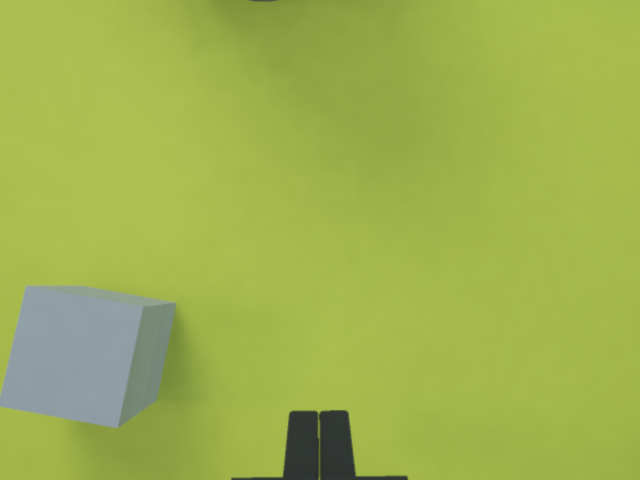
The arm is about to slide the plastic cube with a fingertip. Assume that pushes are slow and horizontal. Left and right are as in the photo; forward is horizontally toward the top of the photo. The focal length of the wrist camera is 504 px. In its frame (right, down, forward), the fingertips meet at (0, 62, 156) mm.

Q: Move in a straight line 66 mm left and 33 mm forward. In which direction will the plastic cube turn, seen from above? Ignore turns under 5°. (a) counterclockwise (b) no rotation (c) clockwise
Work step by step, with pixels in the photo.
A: The push goes from (319, 439) to (109, 331).
In the photo, it goes mostly left.
The center of mass is at (97, 348). Projected to the push's height, it's at (83, 352).
The push's line passes above the center of mass.
Pushing left, above the center of mass, turns it counterclockwise.
Answer: a
